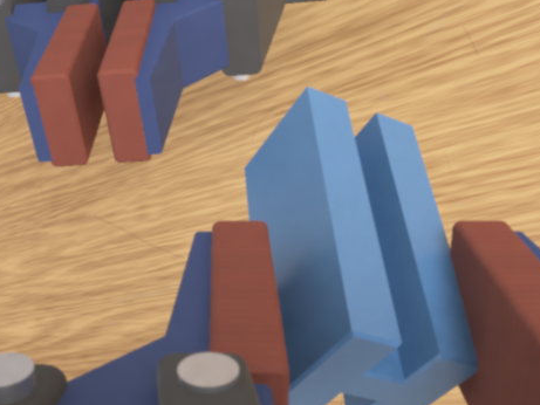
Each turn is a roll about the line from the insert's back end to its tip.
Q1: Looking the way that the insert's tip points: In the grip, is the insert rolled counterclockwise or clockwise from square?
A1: Clockwise
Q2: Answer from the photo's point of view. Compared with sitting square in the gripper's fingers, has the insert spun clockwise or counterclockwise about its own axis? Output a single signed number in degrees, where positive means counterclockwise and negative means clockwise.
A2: -27
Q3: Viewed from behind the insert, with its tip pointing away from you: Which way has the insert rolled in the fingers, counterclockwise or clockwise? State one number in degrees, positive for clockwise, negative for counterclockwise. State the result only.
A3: +27
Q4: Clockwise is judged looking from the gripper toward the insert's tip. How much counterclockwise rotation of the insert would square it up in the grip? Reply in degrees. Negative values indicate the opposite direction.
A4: +27
